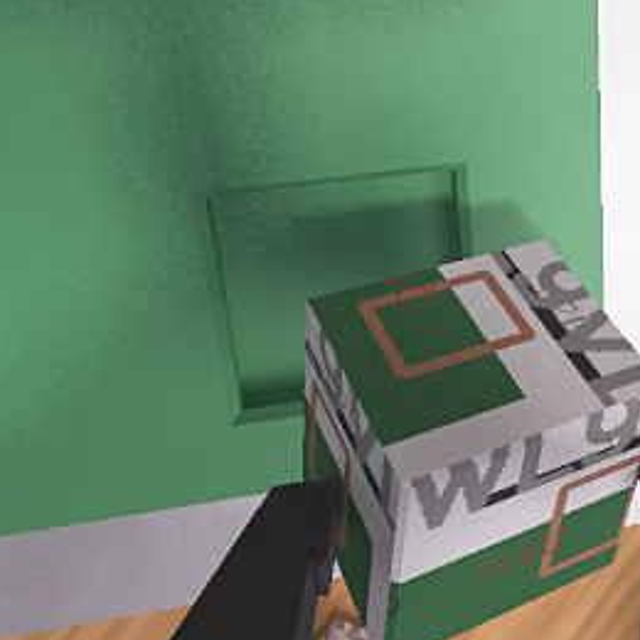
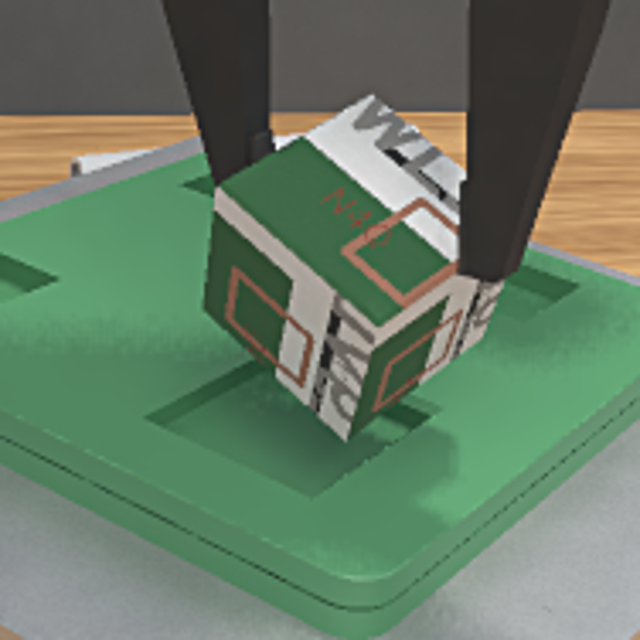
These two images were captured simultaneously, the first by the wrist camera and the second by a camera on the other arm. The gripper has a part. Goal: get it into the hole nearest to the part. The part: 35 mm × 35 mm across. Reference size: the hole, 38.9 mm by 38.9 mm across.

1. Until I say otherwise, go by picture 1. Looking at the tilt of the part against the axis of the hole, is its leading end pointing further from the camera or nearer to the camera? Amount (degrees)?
Nearer, 17°
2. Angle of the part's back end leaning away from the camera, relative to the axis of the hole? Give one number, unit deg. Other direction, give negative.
17
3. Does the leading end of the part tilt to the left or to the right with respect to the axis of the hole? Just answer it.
Left
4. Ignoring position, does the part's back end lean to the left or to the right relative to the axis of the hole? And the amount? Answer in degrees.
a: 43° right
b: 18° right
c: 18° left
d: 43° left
b
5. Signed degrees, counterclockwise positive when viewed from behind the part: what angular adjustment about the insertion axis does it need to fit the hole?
+6
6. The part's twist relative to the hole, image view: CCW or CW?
CW
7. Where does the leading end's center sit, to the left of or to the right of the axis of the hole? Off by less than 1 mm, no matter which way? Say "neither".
Right
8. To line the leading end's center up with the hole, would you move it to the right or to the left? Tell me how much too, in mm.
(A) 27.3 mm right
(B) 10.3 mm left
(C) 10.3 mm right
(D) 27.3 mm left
B
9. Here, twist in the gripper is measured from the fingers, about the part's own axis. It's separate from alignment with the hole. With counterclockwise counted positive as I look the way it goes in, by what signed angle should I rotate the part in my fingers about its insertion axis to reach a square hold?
10°
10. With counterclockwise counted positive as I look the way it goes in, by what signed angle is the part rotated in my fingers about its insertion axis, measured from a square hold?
-10°
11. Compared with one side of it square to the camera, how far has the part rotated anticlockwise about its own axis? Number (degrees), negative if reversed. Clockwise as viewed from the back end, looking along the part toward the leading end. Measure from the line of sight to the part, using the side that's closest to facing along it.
-25
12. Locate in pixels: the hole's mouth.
(346, 297)
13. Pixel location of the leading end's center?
(420, 356)
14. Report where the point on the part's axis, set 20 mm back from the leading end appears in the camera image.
(483, 461)
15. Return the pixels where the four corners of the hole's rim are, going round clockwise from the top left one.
(203, 201), (456, 173), (472, 381), (240, 416)
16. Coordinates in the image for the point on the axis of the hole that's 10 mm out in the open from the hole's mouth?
(347, 328)
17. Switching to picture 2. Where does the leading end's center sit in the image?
(343, 326)
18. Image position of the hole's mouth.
(290, 409)
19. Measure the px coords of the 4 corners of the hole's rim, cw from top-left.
(140, 410), (273, 341), (433, 408), (310, 490)
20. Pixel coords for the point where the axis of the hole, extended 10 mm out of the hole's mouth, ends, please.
(293, 362)
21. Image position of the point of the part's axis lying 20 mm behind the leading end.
(363, 250)
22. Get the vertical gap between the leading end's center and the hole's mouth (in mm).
20.9 mm
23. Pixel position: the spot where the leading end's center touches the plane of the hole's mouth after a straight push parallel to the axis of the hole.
(335, 429)
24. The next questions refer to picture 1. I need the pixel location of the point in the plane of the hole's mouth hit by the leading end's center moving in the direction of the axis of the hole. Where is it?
(410, 288)
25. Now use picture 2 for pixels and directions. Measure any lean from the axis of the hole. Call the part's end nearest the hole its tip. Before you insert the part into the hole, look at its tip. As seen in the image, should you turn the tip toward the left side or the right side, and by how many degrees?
The right side, 5 degrees
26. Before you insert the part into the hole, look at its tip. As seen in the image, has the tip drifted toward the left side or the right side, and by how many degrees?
The left side, 5 degrees
